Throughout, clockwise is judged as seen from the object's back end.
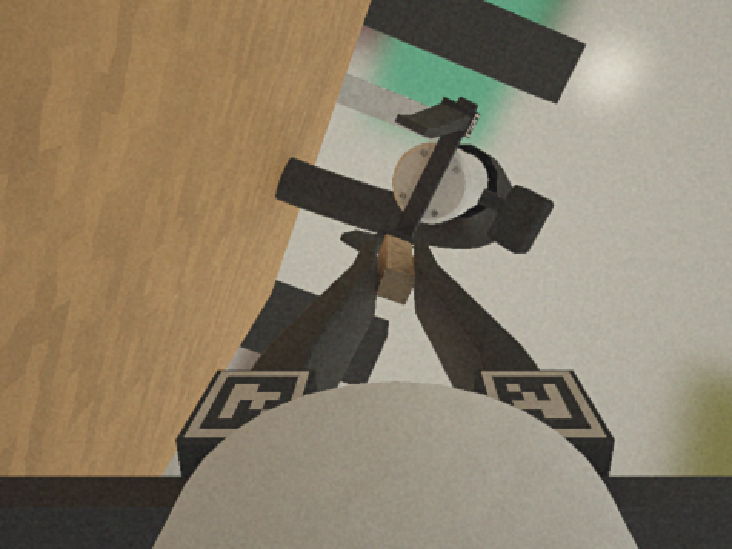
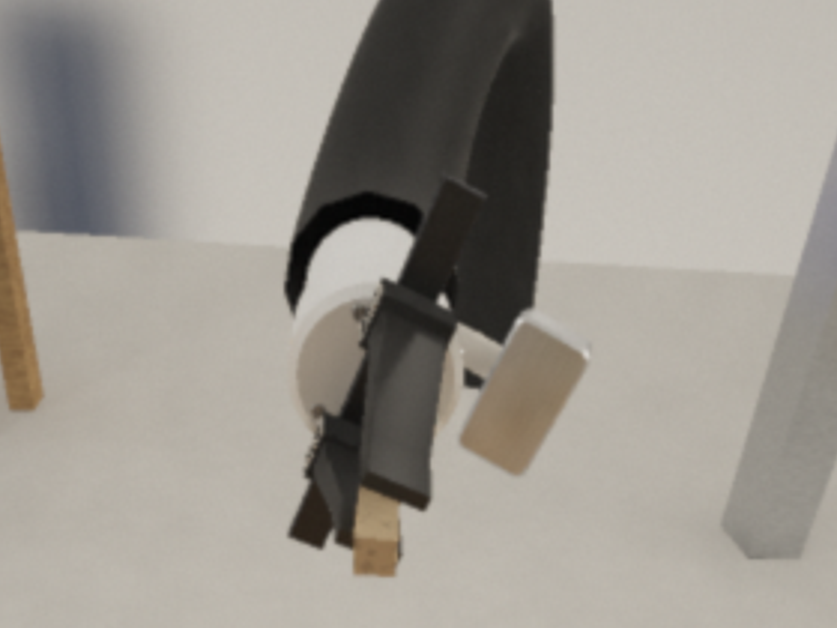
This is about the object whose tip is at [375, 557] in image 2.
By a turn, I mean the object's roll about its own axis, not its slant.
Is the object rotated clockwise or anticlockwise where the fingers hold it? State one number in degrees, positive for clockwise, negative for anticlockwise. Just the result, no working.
21
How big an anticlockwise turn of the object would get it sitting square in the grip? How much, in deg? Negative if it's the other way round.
21
